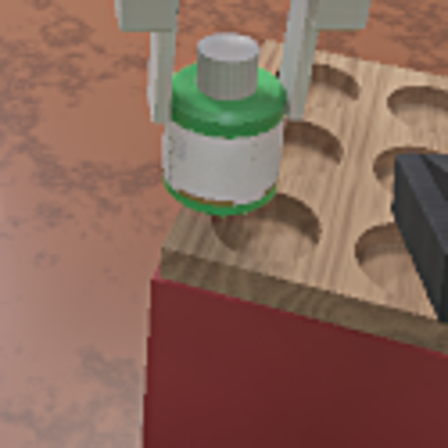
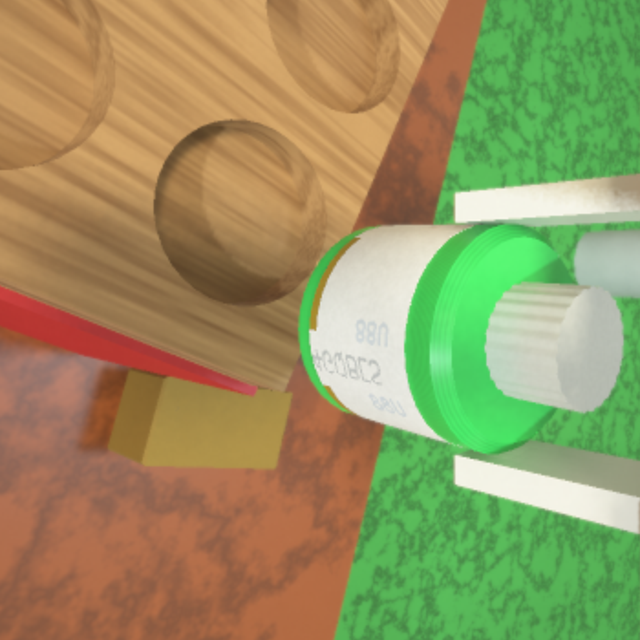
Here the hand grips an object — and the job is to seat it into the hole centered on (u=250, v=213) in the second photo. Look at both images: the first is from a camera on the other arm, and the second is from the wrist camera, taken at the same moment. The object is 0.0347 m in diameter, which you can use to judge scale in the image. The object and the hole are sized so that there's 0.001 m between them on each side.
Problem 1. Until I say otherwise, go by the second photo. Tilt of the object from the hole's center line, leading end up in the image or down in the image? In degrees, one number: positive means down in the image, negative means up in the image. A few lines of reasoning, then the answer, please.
Leading end at (375, 319)
30 mm back along its center line: (499, 336)
If it were straight, that would be at (504, 330)
The difference has a component of 5.4 px down in the image
At about 6.45 px/mm, that's 5.4 / 6.45 = 0.8 mm
Its tail end leans asin(0.8 / 30) = 2° that way, so its leading end points up in the image
Final answer: -2
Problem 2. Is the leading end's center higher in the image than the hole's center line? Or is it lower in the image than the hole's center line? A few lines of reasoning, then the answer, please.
Leading end at (375, 319), hole at (250, 213)
Gap along the axis ≈ 25.7 mm
Pushed straight in, it lands at (293, 313)
Its miss has a component of 99.1 px down in the image
Scale that way ≈ 4.9 px/mm
Offset = 99.1 / 4.9 = 20.2 mm
Final answer: Lower
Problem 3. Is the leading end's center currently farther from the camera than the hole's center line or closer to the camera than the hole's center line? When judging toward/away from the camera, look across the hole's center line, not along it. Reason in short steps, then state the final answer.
The second photo: leading end at (375, 319), hole at (250, 213)
The first photo: leading end at (220, 184), hole at (266, 223)
Let g be the gap along the axis, d the offset away from the second photo's camera, and s the offset downward in the second photo
s ≈ 20.2 mm
In the second photo it looks 19.0 mm out along the axis: 0.51 g + 0.85 d - 0.13 s = 19.0
In the first photo it looks 9.4 mm out along the axis: 0.77 g - 0.6 d - 0.22 s = 9.4
Solving: g = 25.8 mm, d = 10.0 mm
Final answer: Farther
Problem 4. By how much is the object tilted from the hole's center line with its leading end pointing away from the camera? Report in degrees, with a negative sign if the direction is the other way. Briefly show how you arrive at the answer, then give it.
Leading end at (375, 319)
30 mm back along its center line: (499, 336)
If it were straight, that would be at (504, 330)
The difference has a component of 4.8 px closer to the camera
At about 3.98 px/mm, that's 4.8 / 3.98 = 1.2 mm
Its tail end leans asin(1.2 / 30) = 2° that way, so its leading end points farther from the camera
Final answer: 2
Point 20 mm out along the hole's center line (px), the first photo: (273, 176)
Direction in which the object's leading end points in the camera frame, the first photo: [-0.04, 0.87, 0.50]
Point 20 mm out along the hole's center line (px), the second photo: (311, 208)
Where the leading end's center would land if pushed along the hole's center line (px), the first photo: (213, 248)
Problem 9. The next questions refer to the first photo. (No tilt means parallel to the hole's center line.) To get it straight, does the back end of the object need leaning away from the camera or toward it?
Toward the camera
